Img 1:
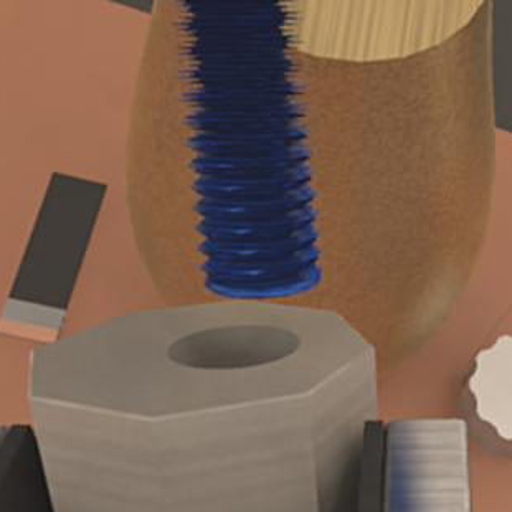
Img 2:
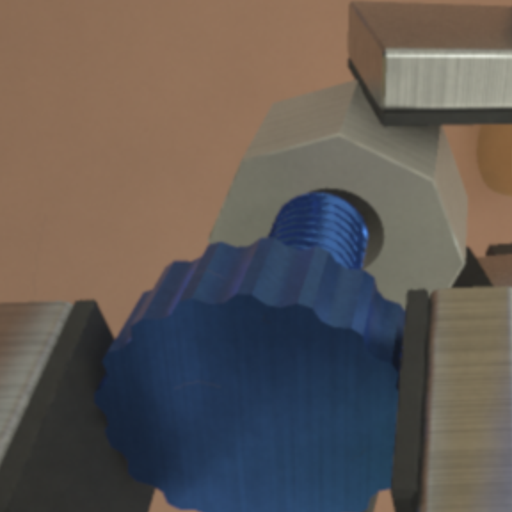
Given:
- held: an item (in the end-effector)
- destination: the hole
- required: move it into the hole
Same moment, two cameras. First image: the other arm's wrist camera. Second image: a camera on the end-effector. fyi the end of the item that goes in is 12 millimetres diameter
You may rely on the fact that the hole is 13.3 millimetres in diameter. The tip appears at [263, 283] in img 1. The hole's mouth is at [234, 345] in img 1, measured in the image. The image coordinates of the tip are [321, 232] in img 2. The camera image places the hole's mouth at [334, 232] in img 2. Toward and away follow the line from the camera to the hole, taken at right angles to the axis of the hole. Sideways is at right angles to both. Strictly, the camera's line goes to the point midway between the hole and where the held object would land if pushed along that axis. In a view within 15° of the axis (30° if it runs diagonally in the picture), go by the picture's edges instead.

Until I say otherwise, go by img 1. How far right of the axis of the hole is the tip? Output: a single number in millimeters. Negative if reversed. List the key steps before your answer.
Tip at [263, 283], hole at [234, 345]
Gap along the axis ≈ 6.3 mm
Pushed straight in, it lands at [269, 343]
Its miss has a component of 35.2 px right
Scale that way ≈ 9.99 px/mm
Offset = 35.2 / 9.99 = 3.5 mm
Answer: 3.5
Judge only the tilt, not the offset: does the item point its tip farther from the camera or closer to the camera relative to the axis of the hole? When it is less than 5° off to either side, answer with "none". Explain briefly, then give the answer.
If it were straight, the item would be seen about 75° from end-on
It's seen about 75° from end-on
Its rear end leans 75 - 75 = 0°
Answer: none
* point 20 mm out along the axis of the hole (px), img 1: [210, 140]
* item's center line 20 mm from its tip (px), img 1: [242, 66]
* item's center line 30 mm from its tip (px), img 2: [274, 377]
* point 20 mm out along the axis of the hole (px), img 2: [310, 315]
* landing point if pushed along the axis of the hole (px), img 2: [328, 209]
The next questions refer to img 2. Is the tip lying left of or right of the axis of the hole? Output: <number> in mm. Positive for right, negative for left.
-1.6
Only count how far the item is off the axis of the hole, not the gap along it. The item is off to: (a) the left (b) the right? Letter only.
a
